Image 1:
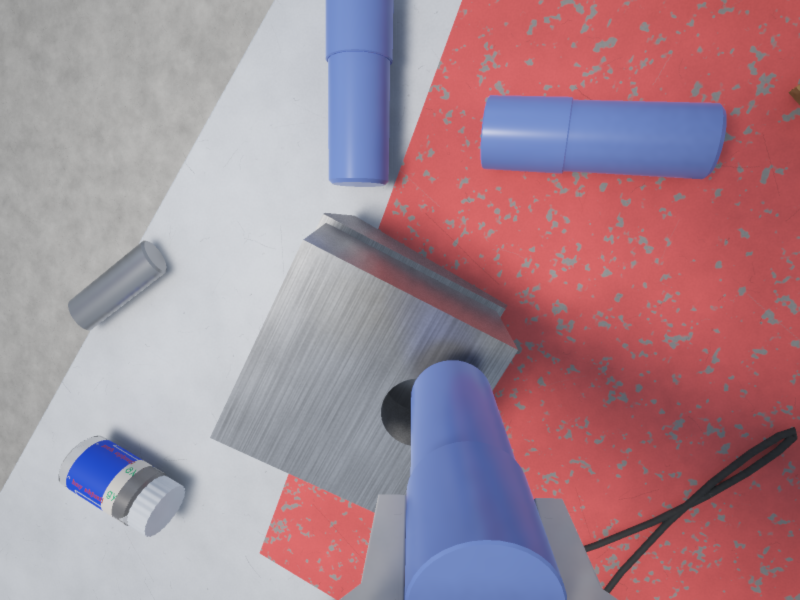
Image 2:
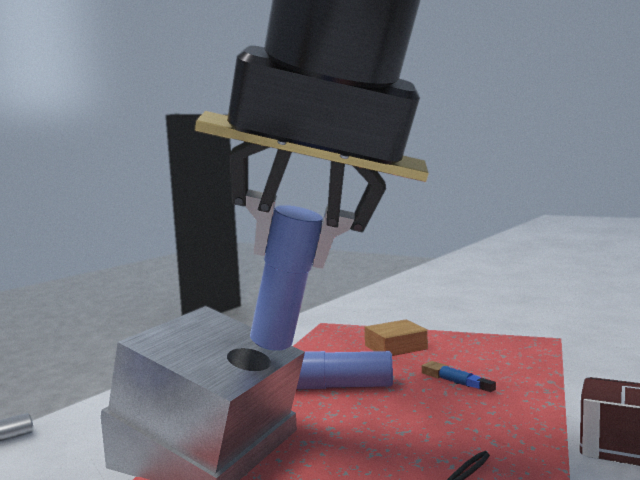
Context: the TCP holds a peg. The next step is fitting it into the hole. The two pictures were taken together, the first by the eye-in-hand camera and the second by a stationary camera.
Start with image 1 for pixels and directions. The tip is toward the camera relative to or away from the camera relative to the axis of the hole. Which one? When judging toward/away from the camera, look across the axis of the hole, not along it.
toward

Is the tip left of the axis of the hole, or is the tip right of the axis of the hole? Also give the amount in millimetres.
right, 12 mm

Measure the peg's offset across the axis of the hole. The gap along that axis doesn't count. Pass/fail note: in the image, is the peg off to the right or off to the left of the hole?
Off to the right

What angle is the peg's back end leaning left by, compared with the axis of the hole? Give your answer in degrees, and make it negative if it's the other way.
0

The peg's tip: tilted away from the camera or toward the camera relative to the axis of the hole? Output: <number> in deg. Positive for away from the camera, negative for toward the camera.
0

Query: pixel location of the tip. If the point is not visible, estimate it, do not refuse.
[451, 395]

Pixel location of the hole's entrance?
[418, 413]

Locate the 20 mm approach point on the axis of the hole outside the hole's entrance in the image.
[419, 442]

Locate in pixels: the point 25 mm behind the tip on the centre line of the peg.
[457, 433]

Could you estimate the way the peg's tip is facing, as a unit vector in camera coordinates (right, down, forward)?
[0.02, -0.28, 0.96]

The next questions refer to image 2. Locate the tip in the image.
[270, 341]

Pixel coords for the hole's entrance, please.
[249, 359]

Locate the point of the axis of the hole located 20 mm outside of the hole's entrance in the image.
[255, 330]

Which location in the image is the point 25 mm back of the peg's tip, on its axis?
[278, 305]

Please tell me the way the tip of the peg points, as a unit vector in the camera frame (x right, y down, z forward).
[-0.22, 0.93, 0.29]

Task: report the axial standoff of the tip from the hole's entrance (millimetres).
9 mm

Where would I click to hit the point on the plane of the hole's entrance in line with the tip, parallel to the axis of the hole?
[268, 354]

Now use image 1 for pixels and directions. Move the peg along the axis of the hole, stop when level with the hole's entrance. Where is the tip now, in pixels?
[449, 384]

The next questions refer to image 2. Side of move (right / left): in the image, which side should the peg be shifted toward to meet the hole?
Left

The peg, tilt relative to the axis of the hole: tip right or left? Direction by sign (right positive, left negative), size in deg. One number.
0
